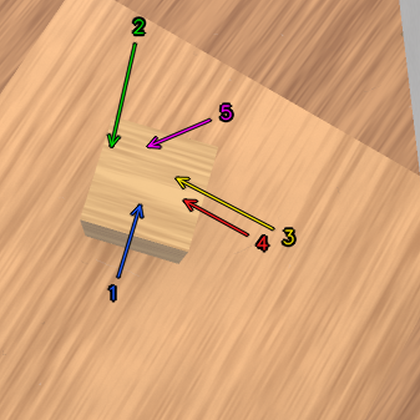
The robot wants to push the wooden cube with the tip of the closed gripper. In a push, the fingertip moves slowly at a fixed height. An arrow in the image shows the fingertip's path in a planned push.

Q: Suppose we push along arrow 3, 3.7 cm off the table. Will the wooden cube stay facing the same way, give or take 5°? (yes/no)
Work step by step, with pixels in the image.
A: The push goes from [272, 228] to [177, 178].
In the image, it goes mostly left.
The center of mass is at [147, 194].
The push's line passes above the center of mass.
Pushing left, above the center of mass, turns it counterclockwise.
Answer: no
